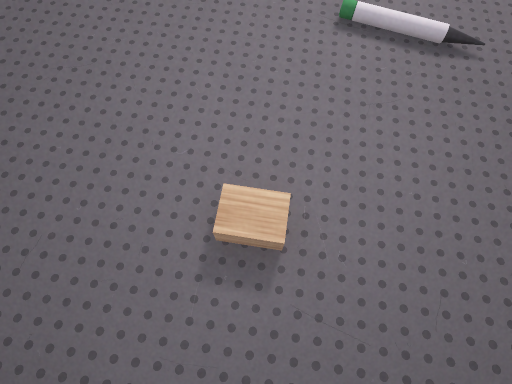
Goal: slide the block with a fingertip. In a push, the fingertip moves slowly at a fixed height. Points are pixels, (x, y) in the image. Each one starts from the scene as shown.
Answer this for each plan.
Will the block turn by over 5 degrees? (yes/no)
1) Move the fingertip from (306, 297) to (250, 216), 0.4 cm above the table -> yes
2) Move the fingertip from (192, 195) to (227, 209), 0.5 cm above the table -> no
